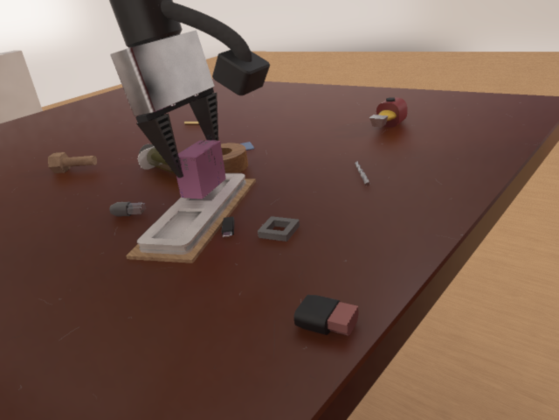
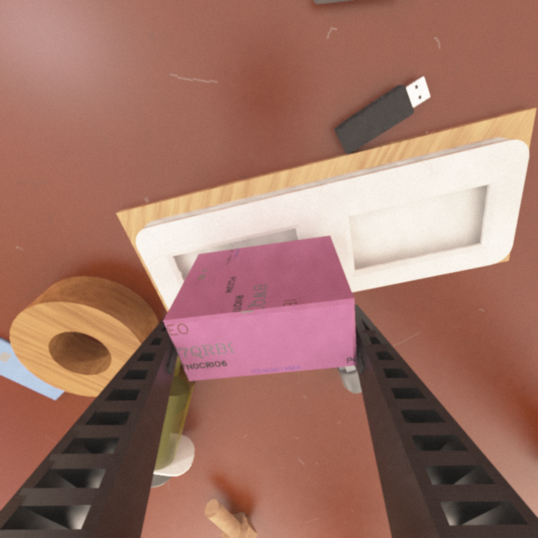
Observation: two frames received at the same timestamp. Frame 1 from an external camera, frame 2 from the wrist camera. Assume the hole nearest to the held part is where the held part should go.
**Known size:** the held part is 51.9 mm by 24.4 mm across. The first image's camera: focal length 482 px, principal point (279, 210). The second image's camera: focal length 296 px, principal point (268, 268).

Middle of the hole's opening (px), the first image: (210, 188)

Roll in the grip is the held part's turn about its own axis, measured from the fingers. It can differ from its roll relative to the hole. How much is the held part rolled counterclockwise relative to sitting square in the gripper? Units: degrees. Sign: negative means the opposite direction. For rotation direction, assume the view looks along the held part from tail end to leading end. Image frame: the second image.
9.7
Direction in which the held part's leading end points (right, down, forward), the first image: [0.10, 0.90, 0.42]
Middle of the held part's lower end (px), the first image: (204, 188)
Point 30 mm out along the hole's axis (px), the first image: (204, 161)
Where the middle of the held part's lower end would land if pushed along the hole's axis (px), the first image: (205, 193)
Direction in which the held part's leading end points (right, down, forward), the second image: [0.03, -0.49, 0.87]

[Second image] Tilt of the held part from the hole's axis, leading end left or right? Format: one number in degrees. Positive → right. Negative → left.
2.3

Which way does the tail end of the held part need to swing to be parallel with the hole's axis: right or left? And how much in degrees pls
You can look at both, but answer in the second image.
Right, 2.3°
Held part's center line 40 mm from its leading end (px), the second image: (263, 338)
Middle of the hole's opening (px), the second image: (241, 270)
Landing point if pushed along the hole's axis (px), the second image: (268, 264)
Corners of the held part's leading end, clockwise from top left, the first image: (182, 197), (206, 179), (224, 180), (202, 199)

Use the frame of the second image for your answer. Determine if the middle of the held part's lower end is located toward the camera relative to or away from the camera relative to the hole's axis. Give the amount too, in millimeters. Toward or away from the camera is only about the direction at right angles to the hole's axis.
Toward, 3.7 mm

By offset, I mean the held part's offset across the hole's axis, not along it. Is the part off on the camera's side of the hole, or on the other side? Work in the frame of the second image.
the camera's side
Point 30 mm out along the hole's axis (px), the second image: (234, 313)
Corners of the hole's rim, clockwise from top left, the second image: (171, 257), (295, 229), (306, 282), (193, 305)

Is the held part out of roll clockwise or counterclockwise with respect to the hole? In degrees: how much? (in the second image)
Clockwise, 4.0°

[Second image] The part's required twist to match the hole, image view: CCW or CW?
CCW
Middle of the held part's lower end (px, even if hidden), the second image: (268, 270)
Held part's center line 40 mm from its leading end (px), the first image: (197, 151)
